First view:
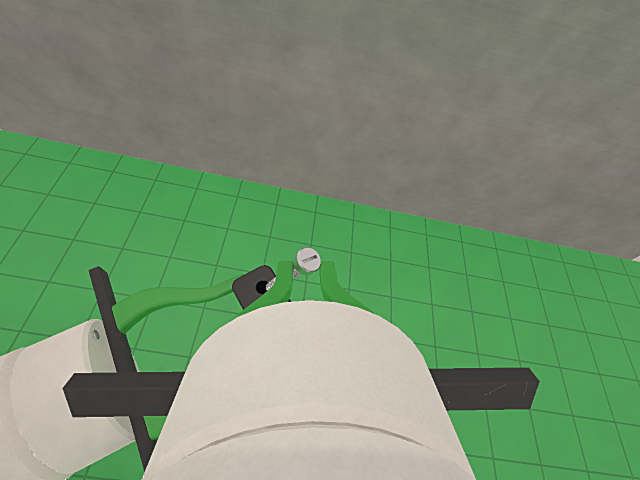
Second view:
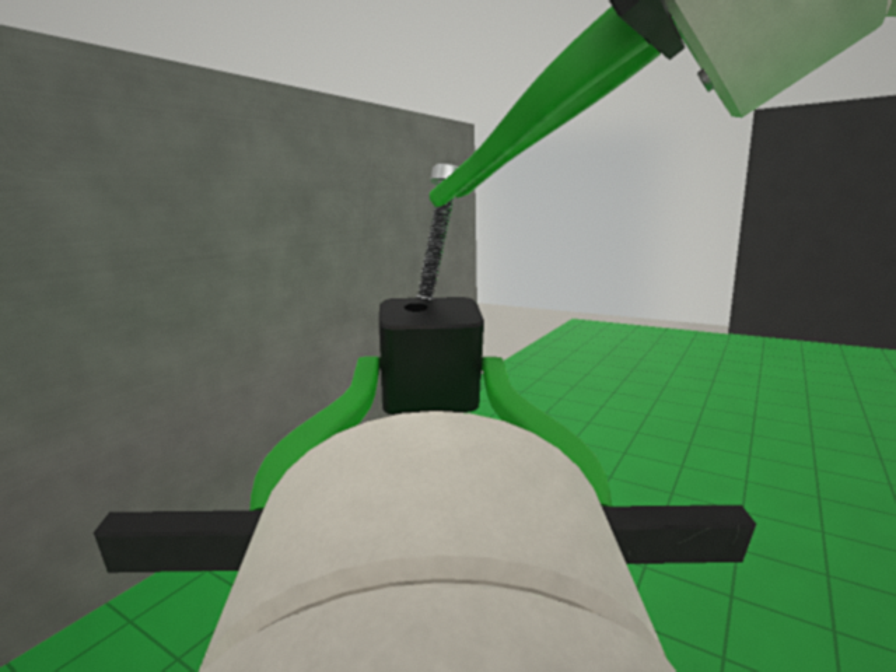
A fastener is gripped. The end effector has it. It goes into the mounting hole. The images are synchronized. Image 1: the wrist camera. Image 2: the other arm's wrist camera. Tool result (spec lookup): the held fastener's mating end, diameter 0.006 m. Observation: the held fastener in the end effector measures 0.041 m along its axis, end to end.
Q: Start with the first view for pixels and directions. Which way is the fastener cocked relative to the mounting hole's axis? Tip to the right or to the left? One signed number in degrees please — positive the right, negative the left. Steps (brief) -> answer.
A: Tip at x=271, y=287
30 mm back along its center line: x=297, y=268
If it were straight, that would be at x=265, y=266
The difference has a component of 30.6 px to the right
At about 2.3 px/mm, that's 30.6 / 2.3 = 13.3 mm
Its back end leans asin(13.3 / 30) = 26° that way, so its tip points to the left
=> -26
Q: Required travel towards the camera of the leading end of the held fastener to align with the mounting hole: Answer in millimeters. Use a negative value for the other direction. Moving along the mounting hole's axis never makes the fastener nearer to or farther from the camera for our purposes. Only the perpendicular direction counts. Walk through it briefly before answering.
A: The first view: tip at x=271, y=287, mounting hole at x=262, y=287
The second view: tip at x=424, y=298, mounting hole at x=415, y=307
Let g be the gap along the axis, d the offset away from the first view's camera, and s the offset to the right in the first view
s ≈ 3.9 mm
In the first view it looks -1.7 mm out along the axis: 0.33 g + 0.94 d - 0.03 s = -1.7
In the second view it looks 2.6 mm out along the axis: 0.92 g + 0.07 d + 0.38 s = 2.6
Solving: g = 1.4 mm, d = -2.2 mm
=> -2.2
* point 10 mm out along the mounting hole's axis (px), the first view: x=260, y=280
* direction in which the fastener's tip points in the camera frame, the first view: [-0.50, 0.40, 0.77]
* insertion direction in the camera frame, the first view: [-0.04, 0.43, 0.90]
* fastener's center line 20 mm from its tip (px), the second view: x=437, y=236
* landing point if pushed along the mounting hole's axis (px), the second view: x=424, y=303
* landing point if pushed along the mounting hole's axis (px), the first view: x=271, y=288
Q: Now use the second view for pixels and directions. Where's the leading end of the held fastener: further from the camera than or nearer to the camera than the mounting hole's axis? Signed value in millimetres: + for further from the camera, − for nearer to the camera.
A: 3.5
